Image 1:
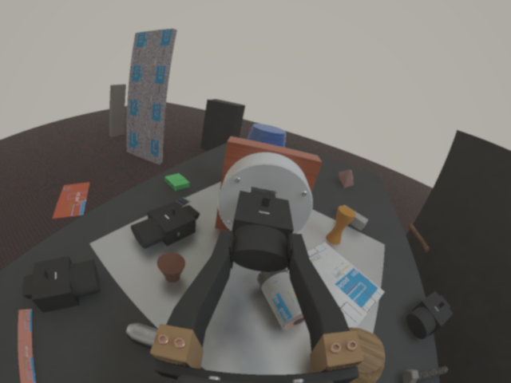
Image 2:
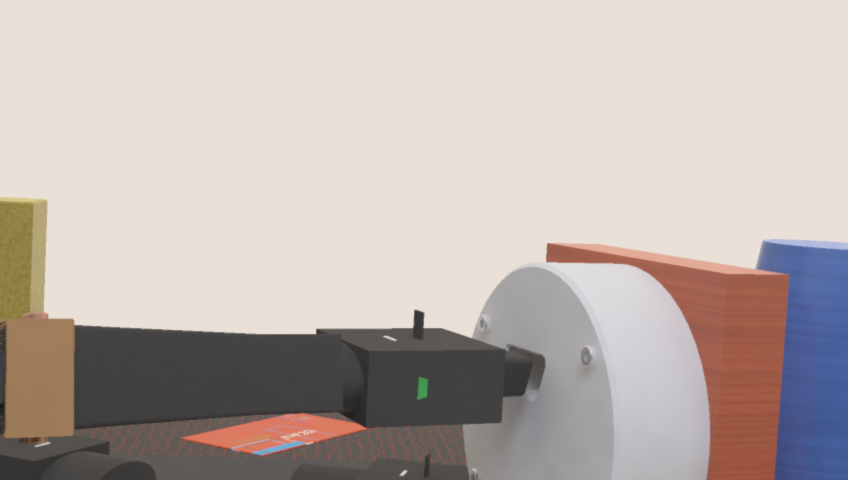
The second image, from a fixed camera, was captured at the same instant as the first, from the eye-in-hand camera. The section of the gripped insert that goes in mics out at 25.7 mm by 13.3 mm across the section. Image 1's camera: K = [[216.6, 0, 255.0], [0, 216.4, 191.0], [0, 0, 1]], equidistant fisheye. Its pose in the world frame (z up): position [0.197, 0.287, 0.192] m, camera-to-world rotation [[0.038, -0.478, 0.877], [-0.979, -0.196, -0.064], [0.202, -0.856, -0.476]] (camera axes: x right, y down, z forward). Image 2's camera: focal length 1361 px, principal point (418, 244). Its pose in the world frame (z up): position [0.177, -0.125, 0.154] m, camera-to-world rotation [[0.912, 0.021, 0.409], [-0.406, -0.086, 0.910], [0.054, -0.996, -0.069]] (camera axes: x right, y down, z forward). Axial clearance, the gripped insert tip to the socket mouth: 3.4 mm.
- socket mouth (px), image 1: (262, 195)
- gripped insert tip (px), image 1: (262, 197)
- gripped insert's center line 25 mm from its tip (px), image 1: (261, 210)
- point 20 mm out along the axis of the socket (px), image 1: (261, 206)
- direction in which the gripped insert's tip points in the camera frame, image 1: [0.04, -0.48, 0.88]
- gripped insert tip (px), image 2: (514, 372)
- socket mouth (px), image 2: (523, 373)
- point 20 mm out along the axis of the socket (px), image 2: (469, 374)
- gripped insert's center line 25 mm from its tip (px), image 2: (445, 373)
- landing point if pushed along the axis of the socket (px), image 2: (523, 372)
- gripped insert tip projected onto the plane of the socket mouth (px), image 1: (262, 195)
